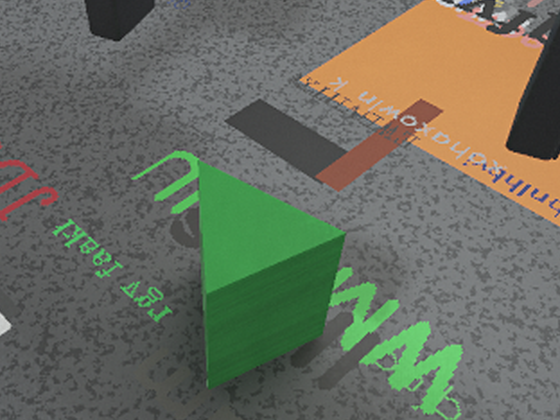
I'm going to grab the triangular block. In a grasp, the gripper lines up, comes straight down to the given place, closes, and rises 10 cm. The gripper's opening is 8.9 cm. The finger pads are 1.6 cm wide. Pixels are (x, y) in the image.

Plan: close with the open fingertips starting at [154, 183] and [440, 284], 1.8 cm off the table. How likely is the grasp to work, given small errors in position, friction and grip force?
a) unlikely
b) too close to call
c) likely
b
